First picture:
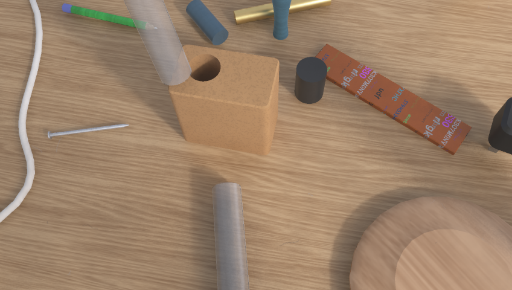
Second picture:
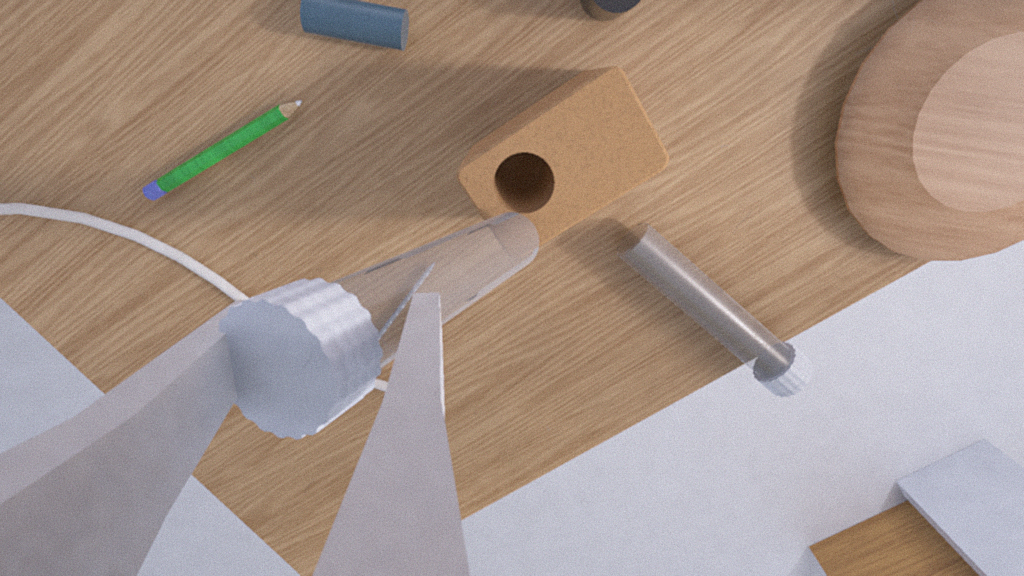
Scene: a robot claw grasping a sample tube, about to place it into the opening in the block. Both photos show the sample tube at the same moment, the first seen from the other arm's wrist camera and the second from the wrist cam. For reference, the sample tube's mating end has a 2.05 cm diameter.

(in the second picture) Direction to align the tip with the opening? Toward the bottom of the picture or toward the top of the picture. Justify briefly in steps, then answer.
Tip at (512, 240), opening at (524, 183)
Gap along the axis ≈ 6.4 mm
Pushed straight in, it lands at (512, 235)
Its miss has a component of 52.0 px toward the bottom of the picture
Scale that way ≈ 2.71 px/mm
Offset = 52.0 / 2.71 = 19.2 mm
=> up

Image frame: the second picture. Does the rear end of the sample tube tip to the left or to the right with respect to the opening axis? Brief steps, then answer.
Tip at (512, 240)
50 mm back along its center line: (450, 274)
If it were straight, that would be at (513, 288)
The difference has a component of 62.9 px to the left
At about 3.61 px/mm, that's 62.9 / 3.61 = 17.4 mm
Its rear end leans asin(17.4 / 50) = 20° that way, so its tip points to the right
=> left

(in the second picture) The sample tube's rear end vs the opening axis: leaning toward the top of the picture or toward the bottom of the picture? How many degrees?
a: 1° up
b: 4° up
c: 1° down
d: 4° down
b

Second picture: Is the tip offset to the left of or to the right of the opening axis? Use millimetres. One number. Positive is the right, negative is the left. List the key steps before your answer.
Tip at (512, 240), opening at (524, 183)
Gap along the axis ≈ 6.4 mm
Pushed straight in, it lands at (512, 235)
Its miss has a component of 10.9 px to the left
Scale that way ≈ 2.74 px/mm
Offset = 10.9 / 2.74 = 4.0 mm
=> -4.0
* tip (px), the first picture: (176, 76)
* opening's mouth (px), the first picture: (204, 67)
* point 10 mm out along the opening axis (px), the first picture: (202, 58)
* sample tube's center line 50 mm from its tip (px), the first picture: (147, 8)
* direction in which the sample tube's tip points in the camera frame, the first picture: [0.23, 0.67, 0.70]
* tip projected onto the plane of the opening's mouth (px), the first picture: (178, 81)

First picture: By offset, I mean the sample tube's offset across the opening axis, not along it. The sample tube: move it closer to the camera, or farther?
Farther

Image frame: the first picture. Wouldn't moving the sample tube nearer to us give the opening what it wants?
No
